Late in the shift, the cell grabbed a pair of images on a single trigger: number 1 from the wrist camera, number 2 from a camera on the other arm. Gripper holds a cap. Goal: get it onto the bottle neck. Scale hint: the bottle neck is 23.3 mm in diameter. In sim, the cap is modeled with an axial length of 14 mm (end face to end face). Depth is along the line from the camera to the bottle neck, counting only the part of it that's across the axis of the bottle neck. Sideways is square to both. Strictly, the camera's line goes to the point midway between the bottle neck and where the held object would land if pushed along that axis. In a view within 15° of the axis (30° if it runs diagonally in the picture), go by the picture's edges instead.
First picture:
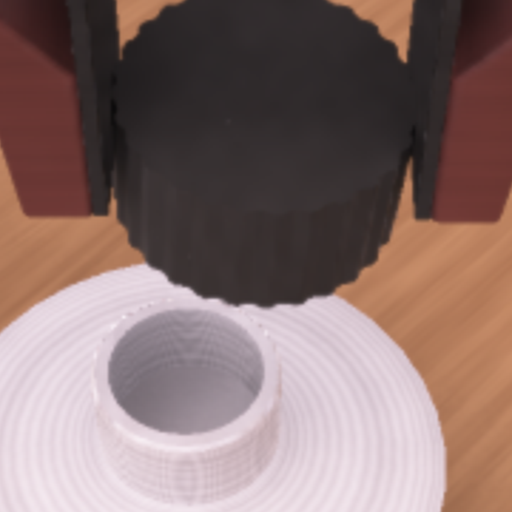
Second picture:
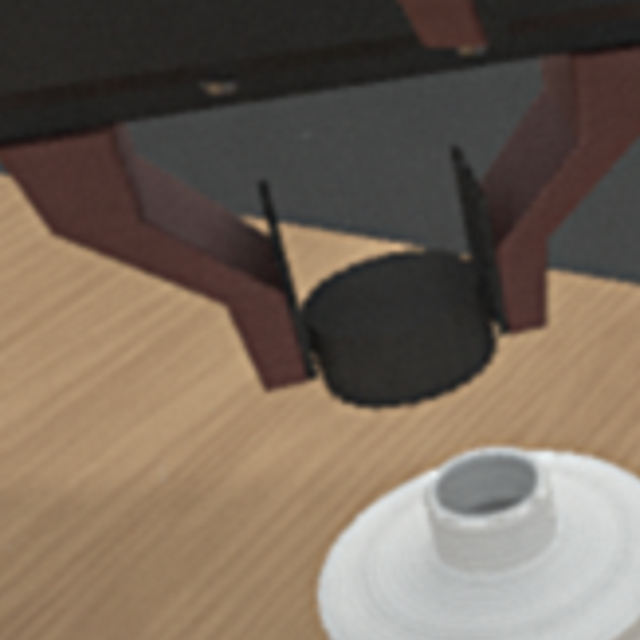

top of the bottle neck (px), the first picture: (186, 369)
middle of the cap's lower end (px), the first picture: (255, 193)
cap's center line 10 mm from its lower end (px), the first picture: (262, 124)
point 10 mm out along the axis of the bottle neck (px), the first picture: (183, 317)
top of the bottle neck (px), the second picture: (486, 483)
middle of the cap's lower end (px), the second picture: (412, 360)
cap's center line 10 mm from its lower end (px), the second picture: (397, 312)
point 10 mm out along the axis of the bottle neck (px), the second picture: (478, 441)
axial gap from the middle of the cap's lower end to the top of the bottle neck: 30.6 mm
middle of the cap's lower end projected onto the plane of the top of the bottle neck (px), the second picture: (442, 495)
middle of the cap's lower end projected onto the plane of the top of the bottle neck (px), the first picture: (254, 370)
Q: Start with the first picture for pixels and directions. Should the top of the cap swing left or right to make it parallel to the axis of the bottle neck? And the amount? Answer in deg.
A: left, 4°
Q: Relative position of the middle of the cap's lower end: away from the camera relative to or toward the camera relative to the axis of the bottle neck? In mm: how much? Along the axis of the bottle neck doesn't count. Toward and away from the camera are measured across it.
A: toward, 0.3 mm
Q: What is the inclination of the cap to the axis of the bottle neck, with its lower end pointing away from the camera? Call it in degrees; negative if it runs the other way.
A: 3
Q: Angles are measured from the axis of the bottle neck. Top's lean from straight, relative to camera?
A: 3° toward the camera.
